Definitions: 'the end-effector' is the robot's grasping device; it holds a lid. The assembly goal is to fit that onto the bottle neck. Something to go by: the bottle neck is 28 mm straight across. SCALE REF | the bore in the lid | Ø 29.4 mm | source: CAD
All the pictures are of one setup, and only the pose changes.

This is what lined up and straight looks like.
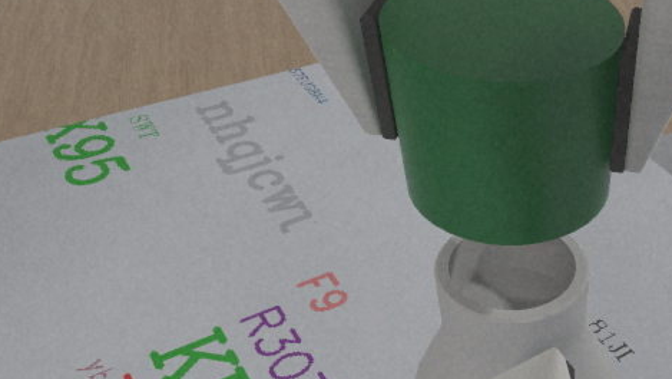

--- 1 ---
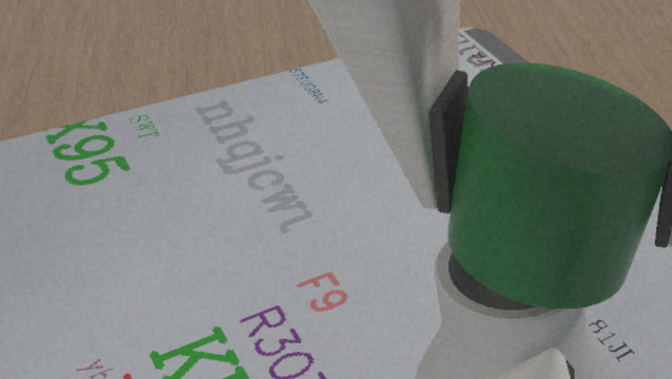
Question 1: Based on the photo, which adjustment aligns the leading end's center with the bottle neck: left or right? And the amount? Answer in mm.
Left, 4.9 mm
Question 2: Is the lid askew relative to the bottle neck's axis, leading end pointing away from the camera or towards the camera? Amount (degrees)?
Towards, 5°
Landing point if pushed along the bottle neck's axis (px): (539, 267)

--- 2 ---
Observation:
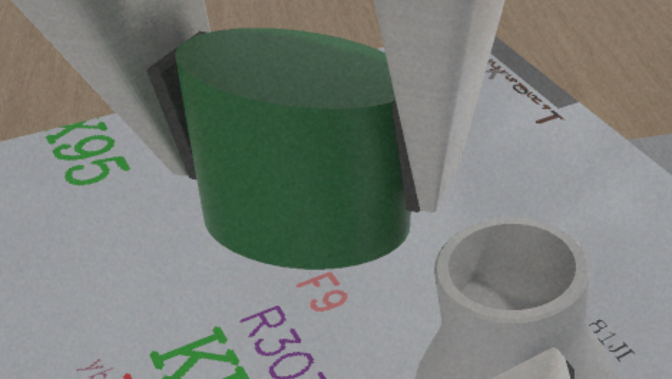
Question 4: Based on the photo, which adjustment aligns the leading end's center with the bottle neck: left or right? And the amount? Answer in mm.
Right, 32.4 mm
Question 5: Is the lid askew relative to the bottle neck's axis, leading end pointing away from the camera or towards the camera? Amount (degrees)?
Towards, 9°
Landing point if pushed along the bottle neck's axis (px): (322, 251)

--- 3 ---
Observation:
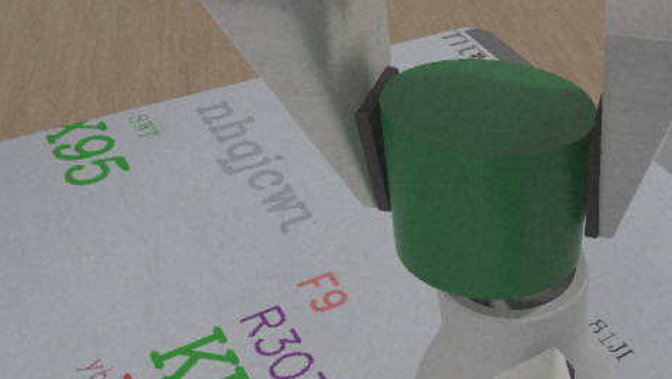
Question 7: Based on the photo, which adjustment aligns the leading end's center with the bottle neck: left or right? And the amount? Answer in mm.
Right, 3.8 mm
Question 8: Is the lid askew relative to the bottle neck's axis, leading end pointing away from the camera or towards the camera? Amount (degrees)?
Towards, 6°
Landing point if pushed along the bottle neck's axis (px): (491, 261)

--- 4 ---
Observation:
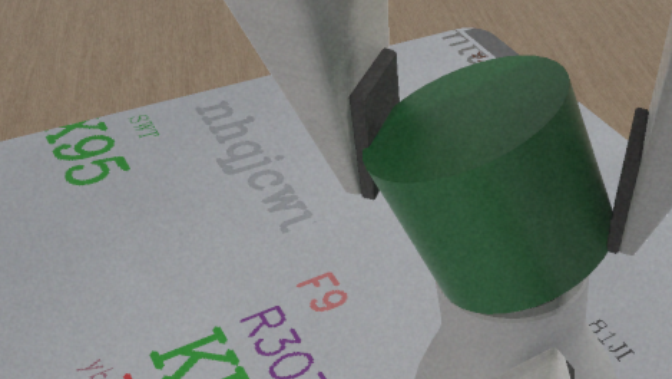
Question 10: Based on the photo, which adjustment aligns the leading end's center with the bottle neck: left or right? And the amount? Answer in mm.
Left, 2.4 mm
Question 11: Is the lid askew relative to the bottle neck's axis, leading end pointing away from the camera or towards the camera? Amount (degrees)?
Towards, 4°
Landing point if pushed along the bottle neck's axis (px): (526, 275)

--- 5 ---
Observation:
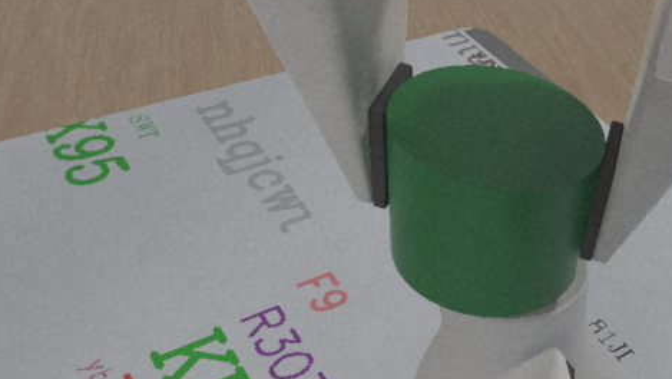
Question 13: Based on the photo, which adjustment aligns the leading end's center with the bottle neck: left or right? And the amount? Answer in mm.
Right, 4.6 mm
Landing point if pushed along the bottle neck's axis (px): (487, 265)

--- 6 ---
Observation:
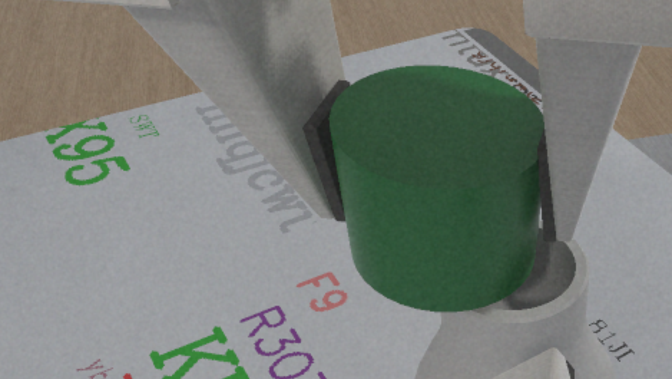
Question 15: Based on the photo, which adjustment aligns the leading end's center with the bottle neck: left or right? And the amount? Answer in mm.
Right, 11.7 mm
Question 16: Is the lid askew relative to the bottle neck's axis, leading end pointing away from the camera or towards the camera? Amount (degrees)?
Away, 2°
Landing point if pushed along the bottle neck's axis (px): (446, 253)

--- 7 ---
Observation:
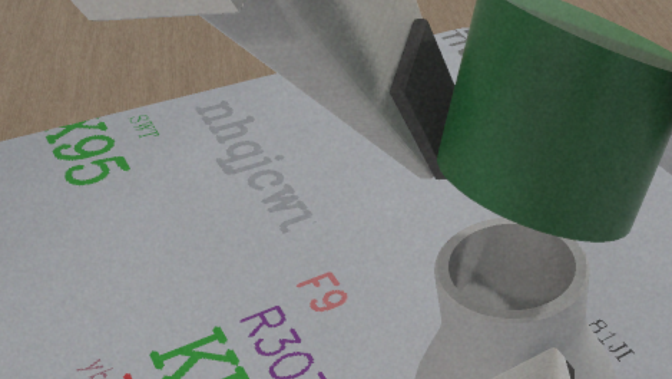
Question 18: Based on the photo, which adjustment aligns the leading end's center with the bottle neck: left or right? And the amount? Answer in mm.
Left, 4.3 mm
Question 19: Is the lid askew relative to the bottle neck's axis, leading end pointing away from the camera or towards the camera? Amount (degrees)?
Towards, 16°
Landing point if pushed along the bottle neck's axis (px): (537, 274)
